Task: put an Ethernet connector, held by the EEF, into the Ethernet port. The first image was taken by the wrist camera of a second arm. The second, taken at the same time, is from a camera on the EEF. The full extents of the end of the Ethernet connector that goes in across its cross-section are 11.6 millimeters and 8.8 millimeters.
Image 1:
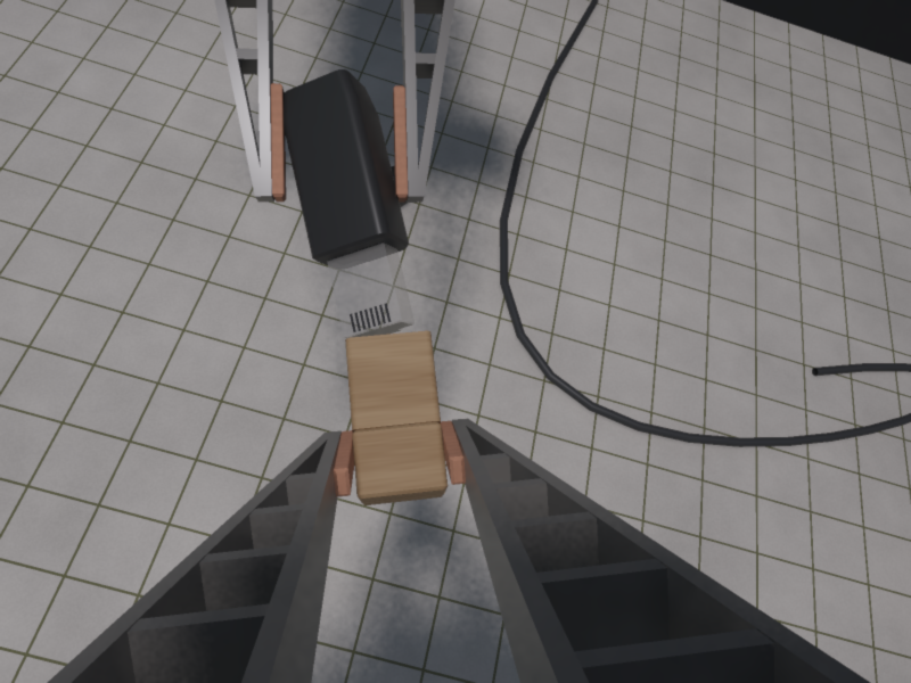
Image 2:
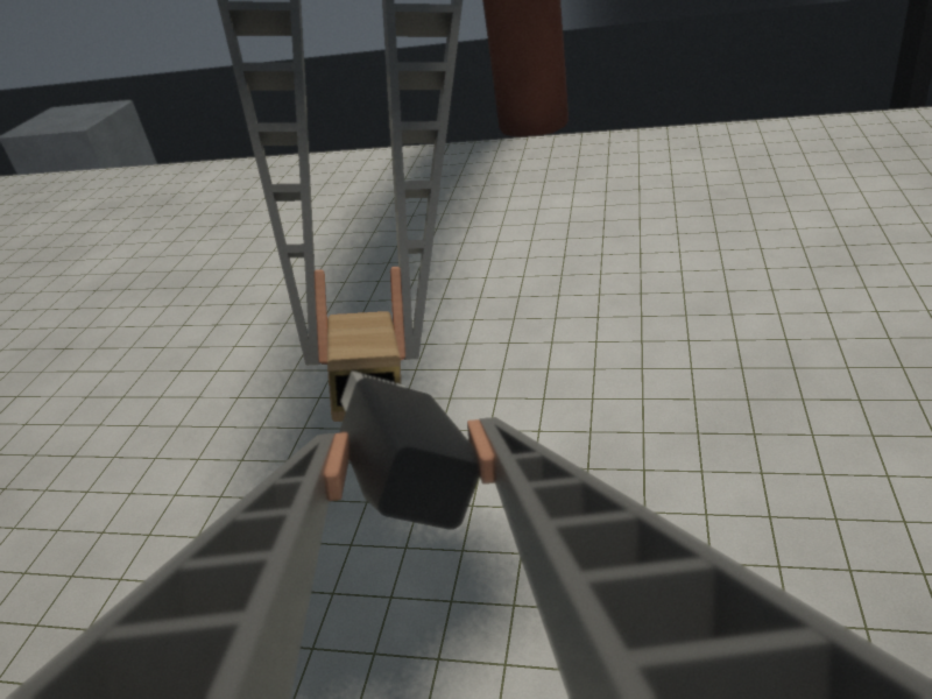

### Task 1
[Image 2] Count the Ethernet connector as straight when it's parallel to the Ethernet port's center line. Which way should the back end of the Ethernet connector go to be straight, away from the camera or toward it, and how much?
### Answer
Away from the camera, 7.8 degrees.
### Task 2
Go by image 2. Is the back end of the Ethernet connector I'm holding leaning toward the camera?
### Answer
Yes.
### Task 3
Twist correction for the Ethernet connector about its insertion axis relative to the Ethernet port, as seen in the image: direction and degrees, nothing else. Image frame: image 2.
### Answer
counterclockwise 22.5°
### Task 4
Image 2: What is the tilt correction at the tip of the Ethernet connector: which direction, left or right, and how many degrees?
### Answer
Right, 7.8°
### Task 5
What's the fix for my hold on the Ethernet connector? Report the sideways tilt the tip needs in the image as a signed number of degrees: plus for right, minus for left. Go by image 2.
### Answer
7.8°
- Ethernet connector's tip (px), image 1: (380, 331)
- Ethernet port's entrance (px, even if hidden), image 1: (389, 346)
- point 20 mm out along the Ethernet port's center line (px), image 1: (380, 246)
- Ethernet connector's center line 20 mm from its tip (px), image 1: (356, 228)
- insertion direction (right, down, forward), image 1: [0.11, 0.95, -0.29]
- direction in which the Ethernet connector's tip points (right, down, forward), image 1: [0.23, 0.96, -0.14]
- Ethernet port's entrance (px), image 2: (365, 389)
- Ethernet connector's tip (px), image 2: (373, 392)
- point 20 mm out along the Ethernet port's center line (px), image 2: (370, 436)
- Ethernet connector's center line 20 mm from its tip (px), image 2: (392, 425)
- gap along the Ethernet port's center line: 3 mm
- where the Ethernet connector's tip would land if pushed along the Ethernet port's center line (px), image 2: (372, 386)
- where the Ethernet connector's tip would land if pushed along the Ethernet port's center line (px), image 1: (381, 346)
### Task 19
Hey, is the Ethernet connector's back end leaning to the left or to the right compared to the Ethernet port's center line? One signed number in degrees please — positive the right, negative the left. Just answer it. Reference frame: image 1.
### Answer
-7.5
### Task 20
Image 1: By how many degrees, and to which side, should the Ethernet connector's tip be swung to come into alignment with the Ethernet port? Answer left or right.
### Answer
7.5 degrees, left
